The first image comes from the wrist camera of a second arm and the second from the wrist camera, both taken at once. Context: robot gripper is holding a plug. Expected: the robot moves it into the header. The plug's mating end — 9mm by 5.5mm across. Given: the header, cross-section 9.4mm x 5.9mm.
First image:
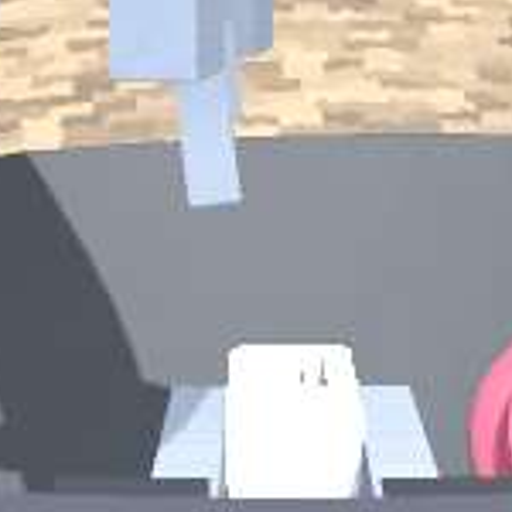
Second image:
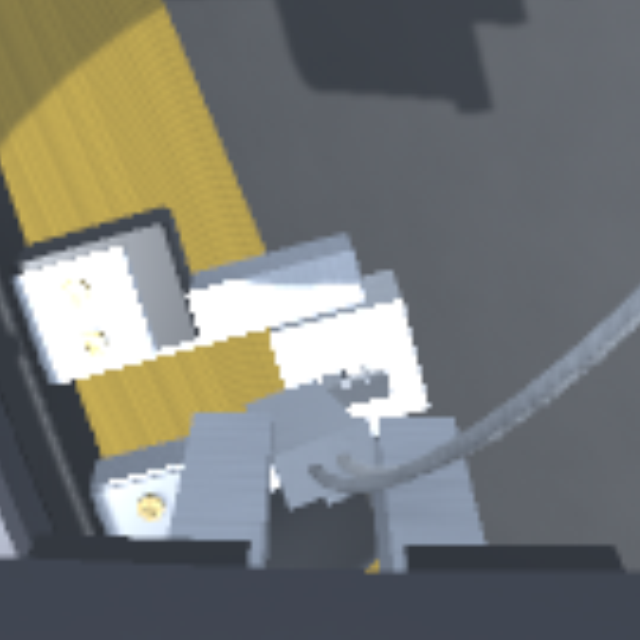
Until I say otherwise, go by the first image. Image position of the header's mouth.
(303, 368)
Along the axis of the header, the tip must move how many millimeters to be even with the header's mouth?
25.5 mm
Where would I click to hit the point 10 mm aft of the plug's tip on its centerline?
(205, 115)
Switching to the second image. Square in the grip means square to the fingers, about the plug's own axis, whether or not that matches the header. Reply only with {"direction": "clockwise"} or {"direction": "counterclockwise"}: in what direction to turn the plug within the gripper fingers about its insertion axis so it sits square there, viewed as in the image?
{"direction": "clockwise"}
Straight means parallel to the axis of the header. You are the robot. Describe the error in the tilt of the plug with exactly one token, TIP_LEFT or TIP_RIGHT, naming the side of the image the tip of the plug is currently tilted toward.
TIP_LEFT
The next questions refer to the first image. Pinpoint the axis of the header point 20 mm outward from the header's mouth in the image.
(306, 226)
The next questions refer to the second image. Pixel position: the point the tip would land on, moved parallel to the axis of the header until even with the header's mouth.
(284, 333)
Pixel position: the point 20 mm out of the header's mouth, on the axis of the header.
(368, 450)
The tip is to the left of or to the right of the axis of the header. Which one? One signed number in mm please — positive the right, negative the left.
-9.4
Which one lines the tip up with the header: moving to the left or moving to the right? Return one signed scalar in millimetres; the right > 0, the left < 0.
+9.4
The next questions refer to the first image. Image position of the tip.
(217, 202)
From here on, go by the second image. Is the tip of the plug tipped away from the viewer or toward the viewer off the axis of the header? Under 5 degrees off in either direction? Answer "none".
Away
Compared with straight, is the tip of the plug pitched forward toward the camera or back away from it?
The tip is pitched back away from the camera.
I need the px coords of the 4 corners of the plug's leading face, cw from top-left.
(243, 404), (315, 377), (328, 419), (258, 446)
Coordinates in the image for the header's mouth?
(356, 385)
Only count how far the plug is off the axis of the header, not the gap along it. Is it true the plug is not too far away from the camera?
Yes
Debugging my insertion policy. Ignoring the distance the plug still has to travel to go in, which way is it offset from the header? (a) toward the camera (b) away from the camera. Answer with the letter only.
a
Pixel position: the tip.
(286, 411)
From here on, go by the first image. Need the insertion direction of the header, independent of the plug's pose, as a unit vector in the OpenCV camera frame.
[0.00, 0.88, 0.48]
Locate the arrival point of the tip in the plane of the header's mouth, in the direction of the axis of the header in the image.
(223, 398)
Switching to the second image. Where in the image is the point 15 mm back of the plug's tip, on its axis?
(316, 448)
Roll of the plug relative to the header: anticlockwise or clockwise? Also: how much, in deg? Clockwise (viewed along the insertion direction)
2 degrees anticlockwise
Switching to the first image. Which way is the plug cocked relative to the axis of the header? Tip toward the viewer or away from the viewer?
Toward
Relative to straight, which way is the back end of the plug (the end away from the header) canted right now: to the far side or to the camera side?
Far side
